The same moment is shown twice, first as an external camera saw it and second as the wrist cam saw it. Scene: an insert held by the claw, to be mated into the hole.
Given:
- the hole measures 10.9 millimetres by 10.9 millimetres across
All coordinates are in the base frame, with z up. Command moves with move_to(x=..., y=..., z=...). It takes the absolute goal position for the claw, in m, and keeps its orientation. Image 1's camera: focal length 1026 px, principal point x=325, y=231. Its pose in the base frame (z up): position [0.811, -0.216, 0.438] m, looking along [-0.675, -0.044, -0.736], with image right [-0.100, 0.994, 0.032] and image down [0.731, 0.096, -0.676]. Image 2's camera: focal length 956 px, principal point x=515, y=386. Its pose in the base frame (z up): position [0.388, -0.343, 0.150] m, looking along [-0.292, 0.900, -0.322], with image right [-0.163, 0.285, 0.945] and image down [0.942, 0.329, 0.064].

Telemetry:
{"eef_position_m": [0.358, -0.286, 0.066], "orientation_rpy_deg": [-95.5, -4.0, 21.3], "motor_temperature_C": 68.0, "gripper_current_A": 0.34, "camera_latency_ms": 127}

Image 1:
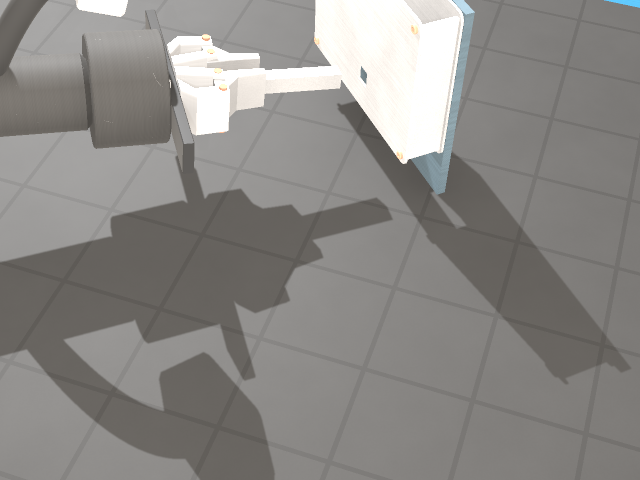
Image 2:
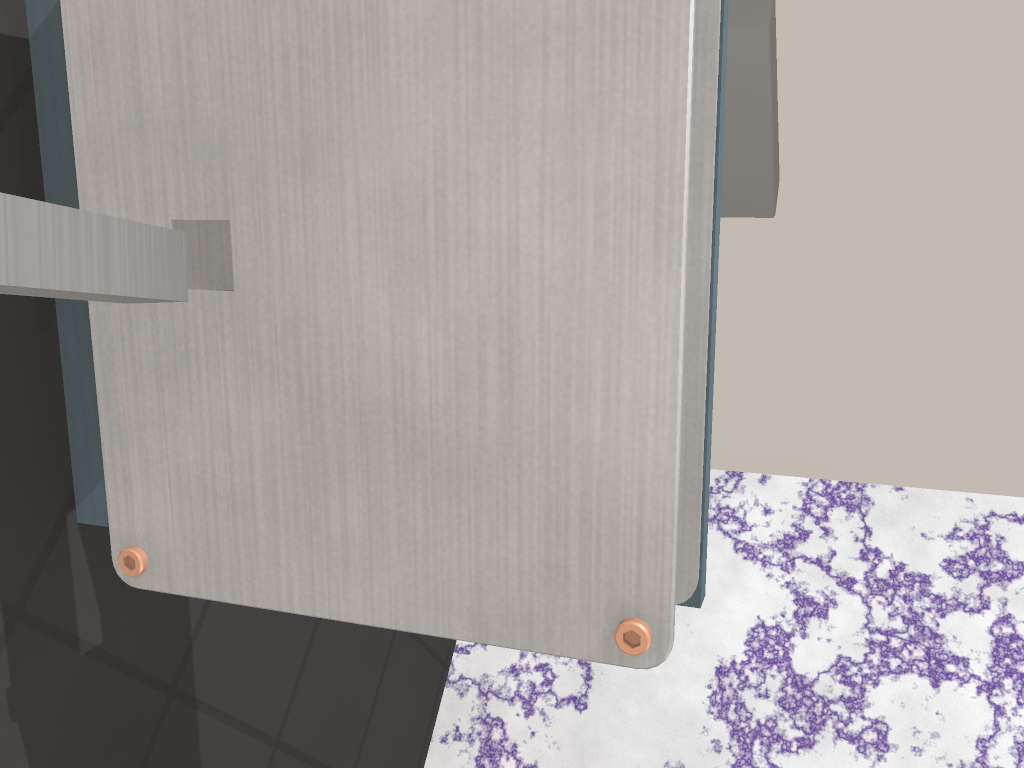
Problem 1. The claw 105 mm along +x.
move_to(x=0.463, y=-0.286, z=0.066)
